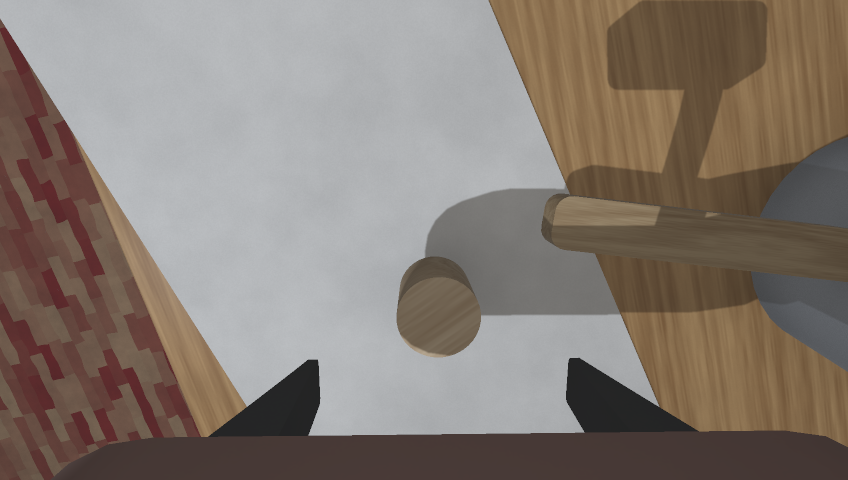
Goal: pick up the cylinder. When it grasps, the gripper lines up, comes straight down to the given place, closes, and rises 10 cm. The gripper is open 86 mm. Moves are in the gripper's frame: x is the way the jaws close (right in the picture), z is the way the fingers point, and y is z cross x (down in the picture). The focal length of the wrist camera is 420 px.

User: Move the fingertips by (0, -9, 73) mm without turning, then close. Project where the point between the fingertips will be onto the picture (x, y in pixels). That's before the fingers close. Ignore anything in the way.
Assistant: (434, 289)

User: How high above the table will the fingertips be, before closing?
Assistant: 25 mm

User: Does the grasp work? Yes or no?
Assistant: Yes

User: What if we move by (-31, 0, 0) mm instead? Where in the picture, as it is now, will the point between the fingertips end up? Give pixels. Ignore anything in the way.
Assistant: (354, 380)

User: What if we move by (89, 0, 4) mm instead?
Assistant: (690, 371)

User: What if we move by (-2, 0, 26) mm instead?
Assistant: (434, 346)
